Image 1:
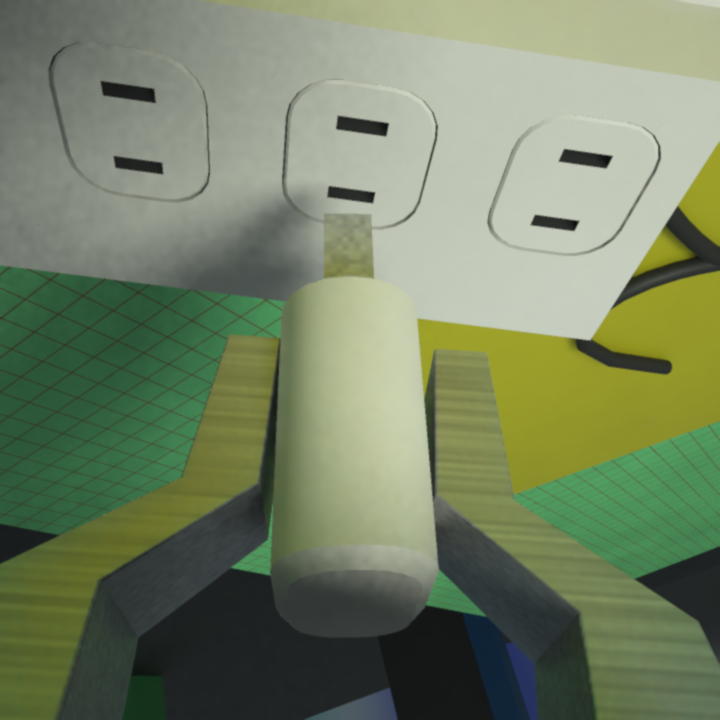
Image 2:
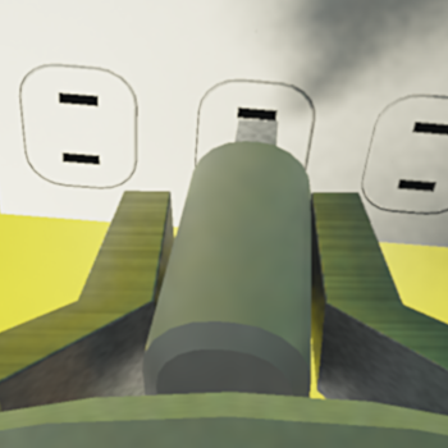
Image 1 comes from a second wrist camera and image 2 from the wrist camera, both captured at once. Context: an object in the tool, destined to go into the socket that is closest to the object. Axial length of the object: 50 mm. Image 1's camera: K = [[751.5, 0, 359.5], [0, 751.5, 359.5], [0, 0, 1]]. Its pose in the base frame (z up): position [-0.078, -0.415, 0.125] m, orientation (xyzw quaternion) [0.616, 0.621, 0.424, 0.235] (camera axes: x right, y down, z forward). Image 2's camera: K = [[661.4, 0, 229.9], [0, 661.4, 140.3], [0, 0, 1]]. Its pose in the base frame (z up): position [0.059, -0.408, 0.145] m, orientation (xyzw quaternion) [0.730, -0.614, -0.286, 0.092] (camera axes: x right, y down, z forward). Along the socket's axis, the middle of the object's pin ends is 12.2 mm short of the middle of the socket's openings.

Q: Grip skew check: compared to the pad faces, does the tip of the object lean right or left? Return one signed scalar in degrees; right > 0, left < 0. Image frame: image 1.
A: -5
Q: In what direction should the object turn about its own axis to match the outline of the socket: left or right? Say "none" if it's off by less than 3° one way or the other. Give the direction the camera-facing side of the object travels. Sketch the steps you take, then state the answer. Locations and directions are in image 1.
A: Across its tip, its midline runs from (323, 248) to (368, 248)
Matched to the socket, that would run from (323, 246) to (368, 249)
So it's rolled about 5° left
Answer: Right
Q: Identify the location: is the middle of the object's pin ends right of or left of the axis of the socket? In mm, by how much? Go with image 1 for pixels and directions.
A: Left, 0.4 mm
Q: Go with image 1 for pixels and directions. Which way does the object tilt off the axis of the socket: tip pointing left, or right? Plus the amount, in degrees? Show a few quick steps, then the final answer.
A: Tip at (346, 248)
50 mm back along its center line: (353, 605)
If it were straight, that would be at (314, 602)
The difference has a component of 39.2 px right
At about 9.68 px/mm, that's 39.2 / 9.68 = 4.0 mm
Its rear end leans asin(4.0 / 50) = 5° that way, so its tip points left
Answer: Left, 5°
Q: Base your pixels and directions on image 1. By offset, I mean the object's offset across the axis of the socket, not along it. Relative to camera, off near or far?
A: Far
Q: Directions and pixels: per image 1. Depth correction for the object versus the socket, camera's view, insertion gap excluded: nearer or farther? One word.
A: nearer
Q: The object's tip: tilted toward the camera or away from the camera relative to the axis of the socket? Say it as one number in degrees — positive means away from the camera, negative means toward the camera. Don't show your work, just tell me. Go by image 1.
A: 0
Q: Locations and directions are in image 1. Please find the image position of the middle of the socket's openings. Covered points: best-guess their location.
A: (356, 162)
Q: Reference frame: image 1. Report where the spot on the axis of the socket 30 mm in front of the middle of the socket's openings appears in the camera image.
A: (342, 325)
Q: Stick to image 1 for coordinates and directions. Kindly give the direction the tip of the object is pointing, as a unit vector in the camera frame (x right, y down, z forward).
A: [-0.02, -0.82, 0.57]
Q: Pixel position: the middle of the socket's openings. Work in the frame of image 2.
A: (253, 143)
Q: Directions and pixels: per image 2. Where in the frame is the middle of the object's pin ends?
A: (257, 156)
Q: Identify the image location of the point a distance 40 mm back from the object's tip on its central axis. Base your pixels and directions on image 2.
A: (234, 348)
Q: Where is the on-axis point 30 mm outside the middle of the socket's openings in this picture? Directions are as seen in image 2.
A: (255, 254)
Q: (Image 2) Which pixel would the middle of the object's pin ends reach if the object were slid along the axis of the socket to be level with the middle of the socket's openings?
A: (256, 119)
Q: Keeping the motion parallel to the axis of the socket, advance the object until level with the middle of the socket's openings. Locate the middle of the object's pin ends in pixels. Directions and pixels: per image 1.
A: (351, 189)
